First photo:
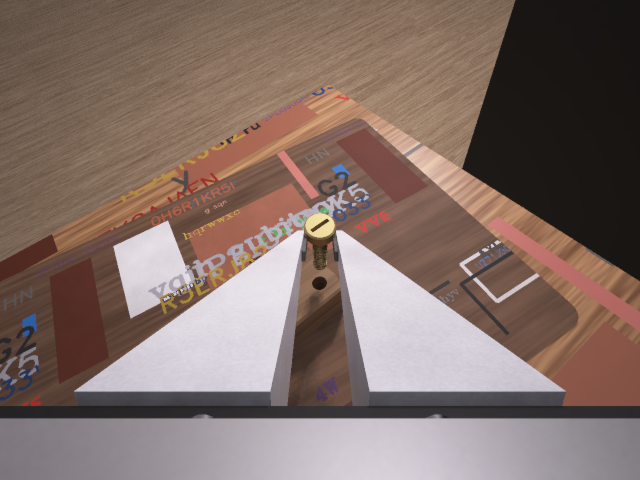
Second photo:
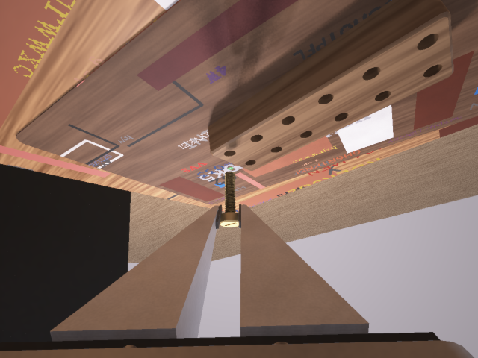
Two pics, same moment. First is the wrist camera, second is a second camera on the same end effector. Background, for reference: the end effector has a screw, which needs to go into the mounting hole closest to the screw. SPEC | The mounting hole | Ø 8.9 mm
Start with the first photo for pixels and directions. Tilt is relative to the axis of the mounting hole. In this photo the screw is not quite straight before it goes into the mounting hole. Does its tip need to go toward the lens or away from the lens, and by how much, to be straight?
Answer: Toward the lens, 4°
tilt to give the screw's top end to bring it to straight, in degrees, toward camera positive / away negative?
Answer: -4°
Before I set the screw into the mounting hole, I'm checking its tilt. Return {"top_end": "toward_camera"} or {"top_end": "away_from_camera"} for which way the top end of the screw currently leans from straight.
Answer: {"top_end": "toward_camera"}
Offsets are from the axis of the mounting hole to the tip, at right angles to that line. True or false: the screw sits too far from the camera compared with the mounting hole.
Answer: True
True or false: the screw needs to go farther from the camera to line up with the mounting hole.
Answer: False
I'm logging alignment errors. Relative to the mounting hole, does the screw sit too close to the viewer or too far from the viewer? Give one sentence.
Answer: It sits too far from the viewer.
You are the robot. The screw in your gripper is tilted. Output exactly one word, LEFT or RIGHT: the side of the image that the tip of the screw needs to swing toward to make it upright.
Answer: RIGHT
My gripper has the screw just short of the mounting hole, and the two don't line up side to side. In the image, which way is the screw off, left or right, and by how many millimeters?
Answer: Right, 2.7 mm
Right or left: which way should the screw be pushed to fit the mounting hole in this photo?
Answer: It should be pushed to the left.
